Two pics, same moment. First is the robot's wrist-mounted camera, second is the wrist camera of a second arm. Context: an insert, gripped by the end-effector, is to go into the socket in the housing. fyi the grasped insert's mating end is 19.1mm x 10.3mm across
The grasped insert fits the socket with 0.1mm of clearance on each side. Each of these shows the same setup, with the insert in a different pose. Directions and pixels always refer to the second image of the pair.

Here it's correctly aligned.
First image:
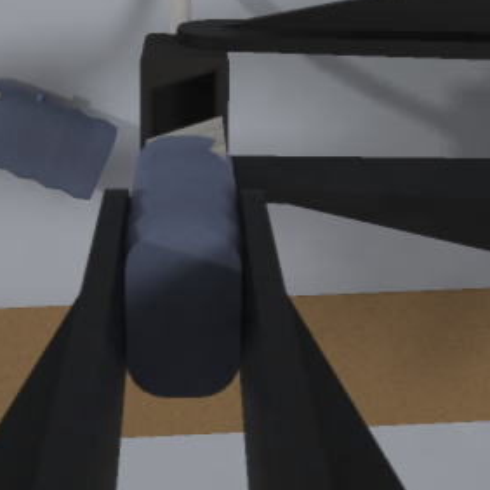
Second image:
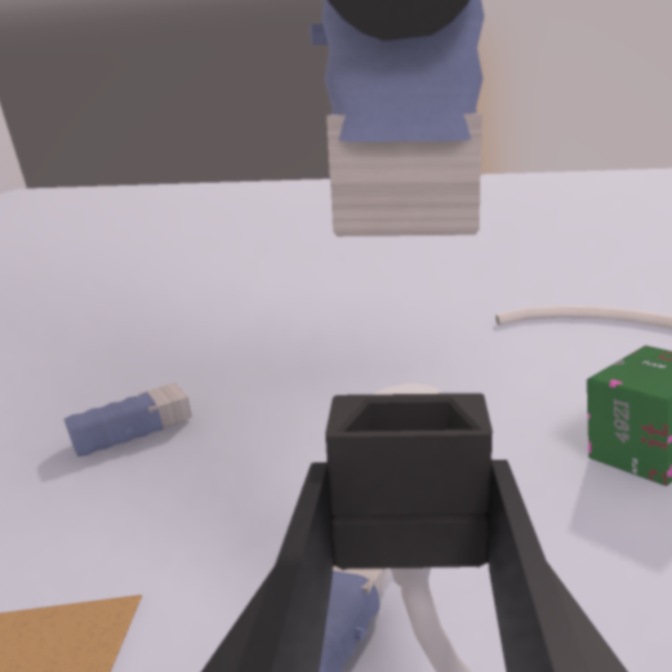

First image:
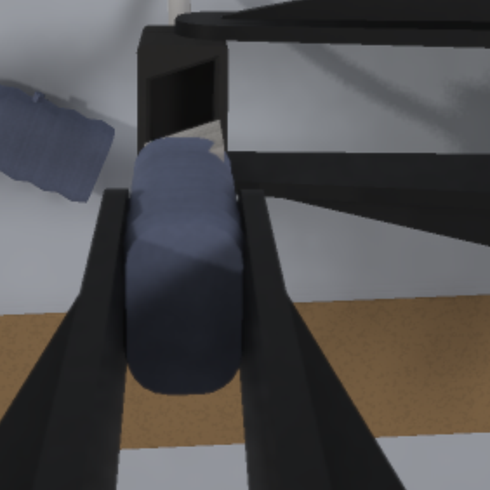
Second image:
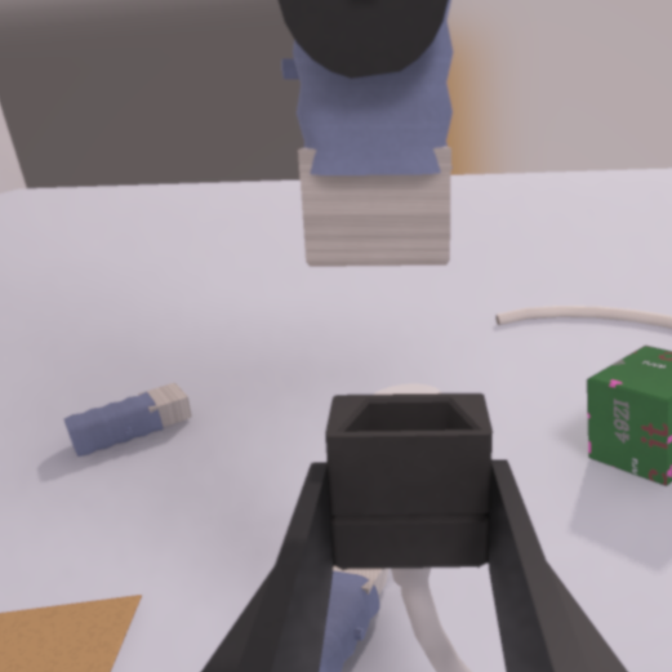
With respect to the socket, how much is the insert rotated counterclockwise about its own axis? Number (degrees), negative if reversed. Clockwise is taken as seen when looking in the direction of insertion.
0
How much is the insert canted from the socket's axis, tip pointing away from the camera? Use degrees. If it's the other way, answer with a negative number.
1
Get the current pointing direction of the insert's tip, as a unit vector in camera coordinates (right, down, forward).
[0.01, 0.92, 0.40]

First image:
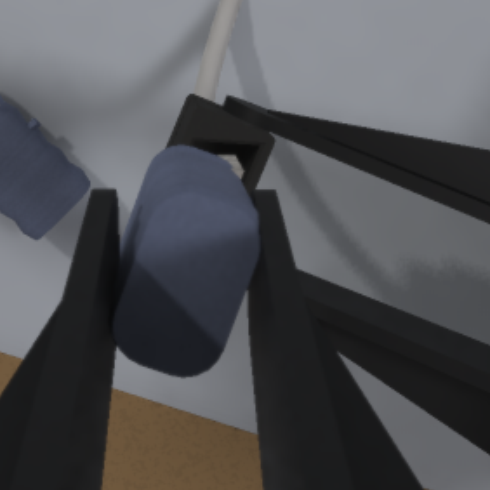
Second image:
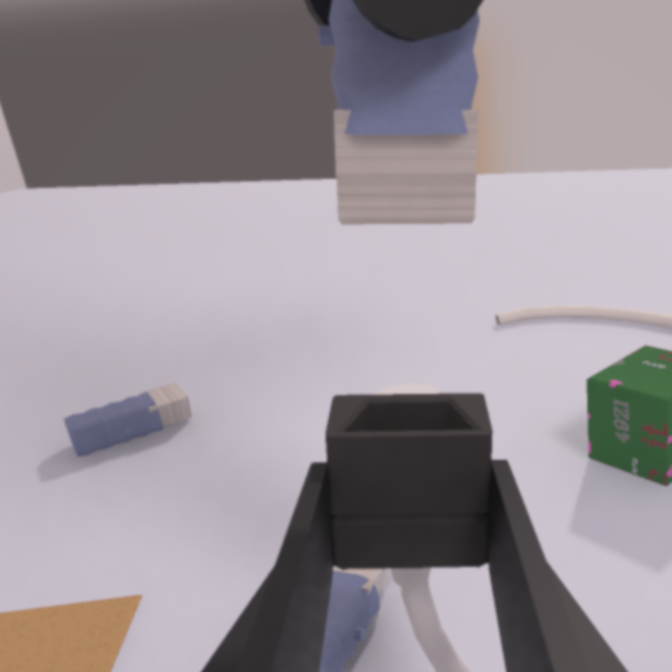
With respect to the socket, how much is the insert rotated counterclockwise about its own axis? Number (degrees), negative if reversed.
2
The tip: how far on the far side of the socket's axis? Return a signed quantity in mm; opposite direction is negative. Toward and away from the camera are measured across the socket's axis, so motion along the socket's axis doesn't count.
7.3
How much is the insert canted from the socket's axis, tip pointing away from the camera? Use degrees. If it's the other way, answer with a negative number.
-2
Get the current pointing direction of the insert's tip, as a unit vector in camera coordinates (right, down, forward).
[0.00, 0.93, 0.36]

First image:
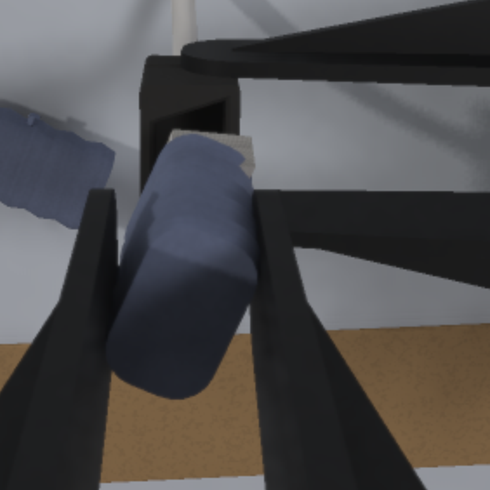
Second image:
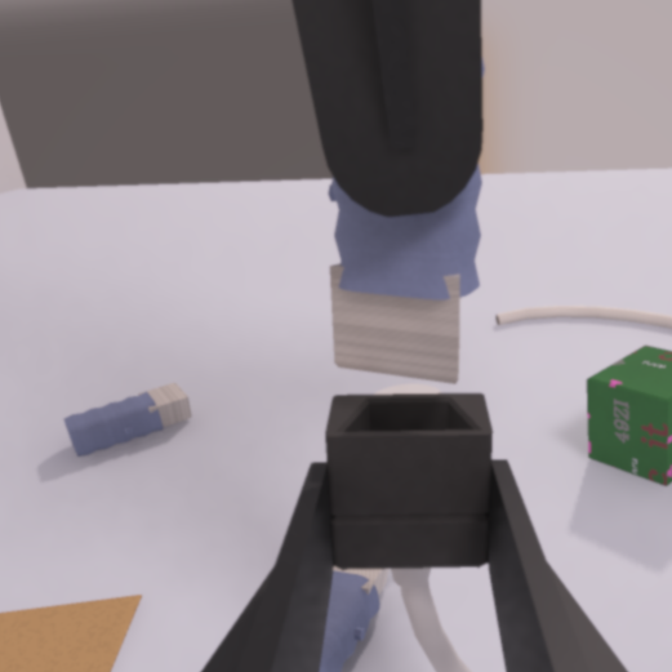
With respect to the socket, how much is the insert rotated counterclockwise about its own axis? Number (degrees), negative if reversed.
-23
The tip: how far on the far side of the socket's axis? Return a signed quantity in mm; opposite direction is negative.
0.0
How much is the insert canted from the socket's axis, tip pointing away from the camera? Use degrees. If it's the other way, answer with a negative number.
-1
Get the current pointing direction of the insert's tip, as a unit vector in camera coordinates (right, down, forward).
[0.01, 0.93, 0.37]

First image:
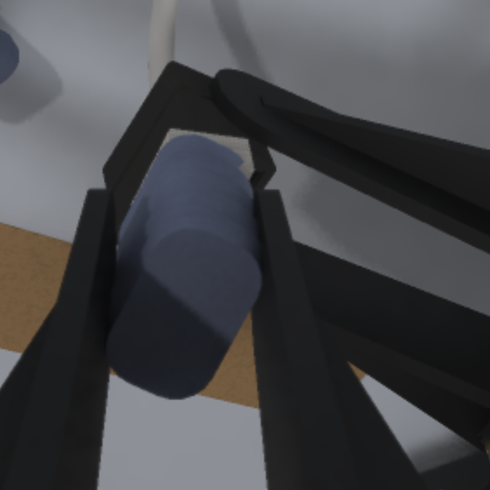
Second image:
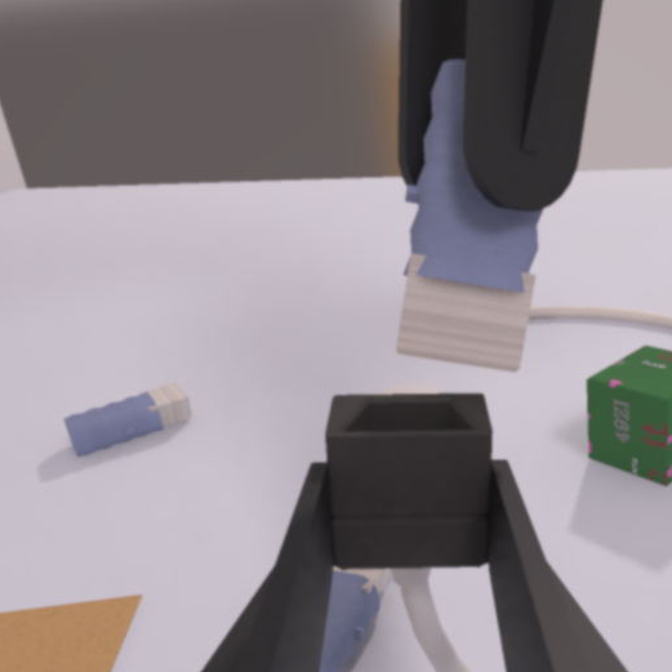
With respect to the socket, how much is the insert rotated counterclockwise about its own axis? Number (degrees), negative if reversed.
2
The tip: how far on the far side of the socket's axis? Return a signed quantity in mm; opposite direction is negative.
7.8
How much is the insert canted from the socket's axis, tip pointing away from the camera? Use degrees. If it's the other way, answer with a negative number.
-18
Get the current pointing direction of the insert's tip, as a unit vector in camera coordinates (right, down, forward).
[-0.16, 0.98, 0.09]
